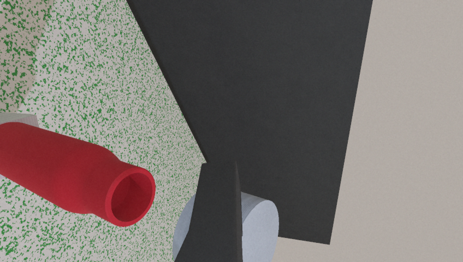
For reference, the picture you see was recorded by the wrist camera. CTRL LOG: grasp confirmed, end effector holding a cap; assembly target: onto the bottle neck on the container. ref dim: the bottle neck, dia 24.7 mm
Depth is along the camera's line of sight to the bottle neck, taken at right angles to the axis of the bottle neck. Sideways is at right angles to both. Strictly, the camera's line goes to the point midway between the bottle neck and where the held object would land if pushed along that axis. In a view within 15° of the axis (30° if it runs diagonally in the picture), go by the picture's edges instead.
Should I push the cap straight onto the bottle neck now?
Yes. It's lined up and straight, so guide it straight on.
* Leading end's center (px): (204, 227)
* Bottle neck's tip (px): (133, 197)
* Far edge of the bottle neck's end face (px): (151, 204)
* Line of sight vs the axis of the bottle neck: 43 degrees
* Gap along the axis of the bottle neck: 38 mm
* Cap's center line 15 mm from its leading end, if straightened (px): (241, 243)
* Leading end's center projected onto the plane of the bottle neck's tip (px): (132, 197)
